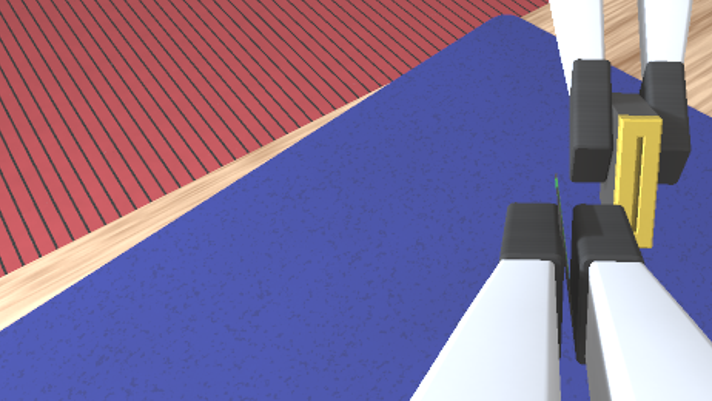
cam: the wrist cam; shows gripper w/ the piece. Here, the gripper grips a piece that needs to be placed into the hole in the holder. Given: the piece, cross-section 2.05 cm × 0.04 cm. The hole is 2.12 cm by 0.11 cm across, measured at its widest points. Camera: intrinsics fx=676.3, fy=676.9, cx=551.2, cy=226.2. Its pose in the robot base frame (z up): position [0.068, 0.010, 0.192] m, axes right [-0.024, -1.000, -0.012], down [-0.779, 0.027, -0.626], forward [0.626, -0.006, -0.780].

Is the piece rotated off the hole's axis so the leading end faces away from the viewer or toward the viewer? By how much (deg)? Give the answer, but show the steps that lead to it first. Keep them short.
Leading end at (562, 223)
30 mm back along its center line: (567, 284)
If it were straight, that would be at (567, 286)
The difference has a component of 1.6 px toward the viewer
At about 5.93 px/mm, that's 1.6 / 5.93 = 0.3 mm
Its tail end leans asin(0.3 / 30) = 1° that way, so its leading end points away from the viewer
Answer: away, 1 degree
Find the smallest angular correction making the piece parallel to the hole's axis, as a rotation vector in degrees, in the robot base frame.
[0, -1, 0]
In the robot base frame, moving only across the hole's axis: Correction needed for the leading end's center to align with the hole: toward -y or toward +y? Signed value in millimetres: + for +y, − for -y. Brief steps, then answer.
Move to the right ≈ 17.0 mm, along [0.14, -0.97, 0.22]
Move away from the viewer ≈ 1.3 mm, along [-0.51, -0.26, -0.82]
y: 17.0 × -0.97 + 1.3 × -0.26 = -16.8 mm
Answer: -16.8
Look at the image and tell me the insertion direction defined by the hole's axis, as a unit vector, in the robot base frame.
[0.85, 0.00, -0.53]
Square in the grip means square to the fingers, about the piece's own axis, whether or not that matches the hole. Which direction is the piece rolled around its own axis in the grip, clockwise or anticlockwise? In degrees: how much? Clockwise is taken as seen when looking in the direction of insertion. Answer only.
anticlockwise, 9 degrees
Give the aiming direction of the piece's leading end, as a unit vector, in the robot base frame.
[0.84, 0.00, -0.54]
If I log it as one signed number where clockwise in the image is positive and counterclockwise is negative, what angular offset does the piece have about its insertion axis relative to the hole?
-9°
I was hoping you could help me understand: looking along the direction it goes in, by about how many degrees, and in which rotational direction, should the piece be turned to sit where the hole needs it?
9° clockwise
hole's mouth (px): (637, 186)
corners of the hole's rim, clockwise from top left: (638, 137), (643, 137), (636, 232), (631, 232)
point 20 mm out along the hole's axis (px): (651, 215)
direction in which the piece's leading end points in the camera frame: [-0.01, -0.32, 0.95]
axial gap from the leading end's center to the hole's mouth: 14.2 mm
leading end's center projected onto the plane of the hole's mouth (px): (560, 201)
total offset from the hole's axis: 17.0 mm
